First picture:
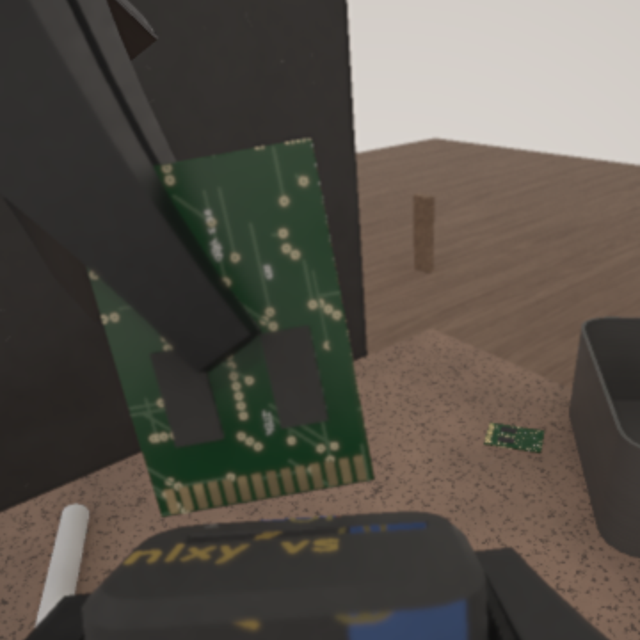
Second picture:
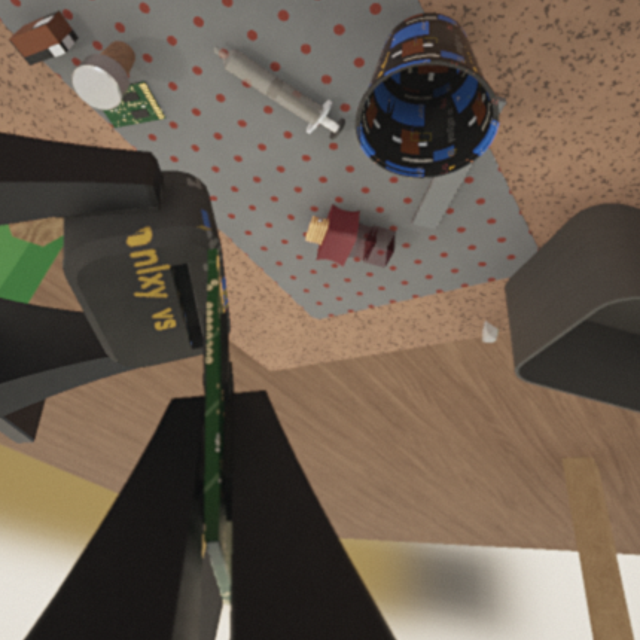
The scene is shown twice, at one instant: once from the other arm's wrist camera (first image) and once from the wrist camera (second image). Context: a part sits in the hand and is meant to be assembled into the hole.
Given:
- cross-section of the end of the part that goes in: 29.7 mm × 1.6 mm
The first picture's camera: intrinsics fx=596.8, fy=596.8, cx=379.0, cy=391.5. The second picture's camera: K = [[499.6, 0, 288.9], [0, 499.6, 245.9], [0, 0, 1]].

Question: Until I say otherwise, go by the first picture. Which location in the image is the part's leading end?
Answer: (269, 497)
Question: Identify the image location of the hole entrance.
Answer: (307, 531)
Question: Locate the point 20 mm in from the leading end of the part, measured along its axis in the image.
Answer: (235, 357)
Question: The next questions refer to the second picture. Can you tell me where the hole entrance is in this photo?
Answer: (190, 312)
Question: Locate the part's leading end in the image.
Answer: (219, 304)
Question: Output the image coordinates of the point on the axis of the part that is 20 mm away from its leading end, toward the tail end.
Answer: (220, 402)
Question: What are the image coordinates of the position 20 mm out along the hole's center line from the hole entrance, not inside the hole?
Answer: (206, 408)
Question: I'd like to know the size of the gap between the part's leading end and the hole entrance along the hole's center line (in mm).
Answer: 3.3 mm
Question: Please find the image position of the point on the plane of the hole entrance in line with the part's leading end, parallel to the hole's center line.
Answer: (216, 290)
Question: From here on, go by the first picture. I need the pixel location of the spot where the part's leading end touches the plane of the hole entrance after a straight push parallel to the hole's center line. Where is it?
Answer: (270, 519)
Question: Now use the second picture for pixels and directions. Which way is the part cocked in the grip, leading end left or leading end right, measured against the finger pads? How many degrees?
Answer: 0.0°
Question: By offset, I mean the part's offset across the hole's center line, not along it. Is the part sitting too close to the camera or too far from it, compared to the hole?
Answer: Too close
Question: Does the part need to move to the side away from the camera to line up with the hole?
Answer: Yes
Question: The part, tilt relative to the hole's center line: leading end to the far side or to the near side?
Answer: Far side
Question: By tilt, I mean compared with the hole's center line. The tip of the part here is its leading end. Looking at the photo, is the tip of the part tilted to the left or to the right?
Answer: To the right.
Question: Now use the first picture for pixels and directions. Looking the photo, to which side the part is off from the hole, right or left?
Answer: Left
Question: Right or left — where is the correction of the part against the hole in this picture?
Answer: Right
